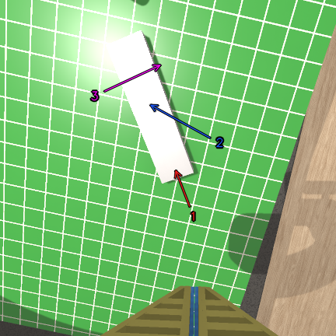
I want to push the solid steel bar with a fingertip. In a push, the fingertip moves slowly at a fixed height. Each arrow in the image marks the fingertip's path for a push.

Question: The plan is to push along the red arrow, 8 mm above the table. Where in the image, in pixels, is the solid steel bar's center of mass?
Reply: (153, 112)

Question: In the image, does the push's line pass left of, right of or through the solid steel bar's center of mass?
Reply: Through it

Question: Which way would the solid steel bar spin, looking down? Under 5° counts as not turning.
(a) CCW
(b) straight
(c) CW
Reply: b
